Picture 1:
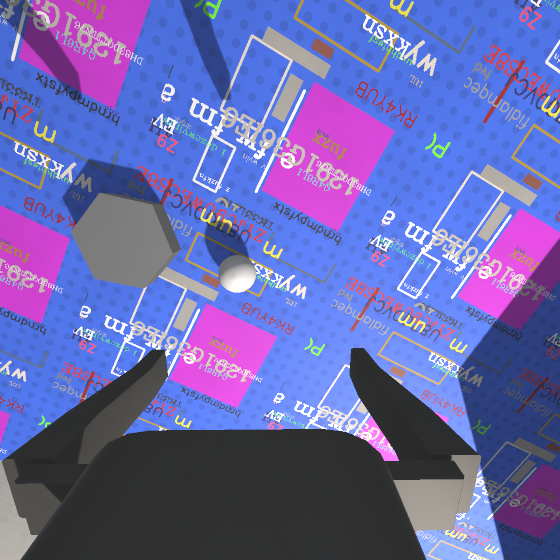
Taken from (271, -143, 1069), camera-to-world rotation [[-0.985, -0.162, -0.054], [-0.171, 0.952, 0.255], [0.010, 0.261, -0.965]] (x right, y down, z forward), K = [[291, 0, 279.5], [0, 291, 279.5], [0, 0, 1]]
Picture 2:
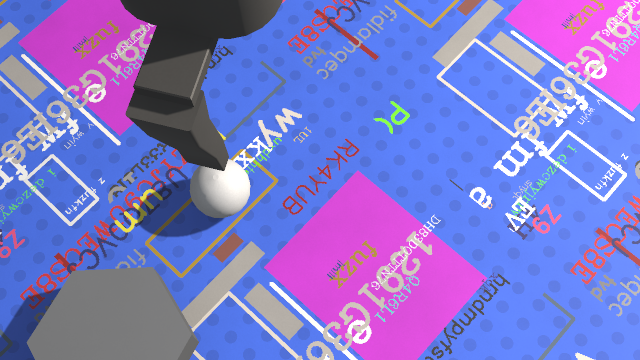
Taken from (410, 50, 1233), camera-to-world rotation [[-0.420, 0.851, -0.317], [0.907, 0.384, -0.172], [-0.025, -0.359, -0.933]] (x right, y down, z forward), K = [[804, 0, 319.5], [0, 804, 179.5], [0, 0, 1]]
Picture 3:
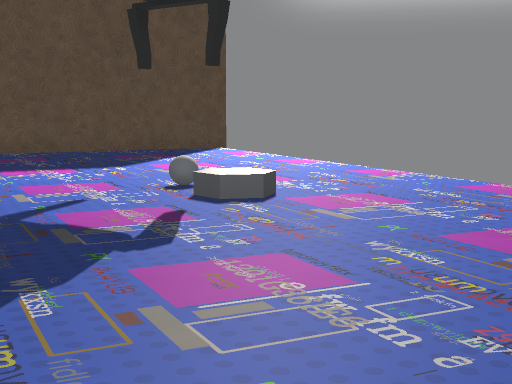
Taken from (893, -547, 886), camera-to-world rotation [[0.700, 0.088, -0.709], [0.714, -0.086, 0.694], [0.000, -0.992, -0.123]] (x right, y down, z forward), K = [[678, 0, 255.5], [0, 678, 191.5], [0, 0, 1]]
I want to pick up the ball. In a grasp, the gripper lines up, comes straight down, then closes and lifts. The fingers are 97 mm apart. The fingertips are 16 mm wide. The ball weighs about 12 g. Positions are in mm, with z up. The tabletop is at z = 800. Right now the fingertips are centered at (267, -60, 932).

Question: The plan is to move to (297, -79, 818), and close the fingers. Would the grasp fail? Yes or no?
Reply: No
